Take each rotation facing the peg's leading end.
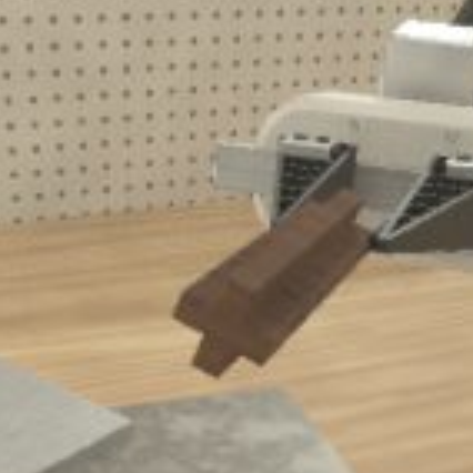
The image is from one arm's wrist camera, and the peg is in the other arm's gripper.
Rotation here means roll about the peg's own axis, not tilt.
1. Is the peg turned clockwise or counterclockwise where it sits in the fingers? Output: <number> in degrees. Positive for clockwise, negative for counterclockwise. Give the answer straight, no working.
19
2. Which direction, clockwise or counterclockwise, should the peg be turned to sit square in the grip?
counterclockwise
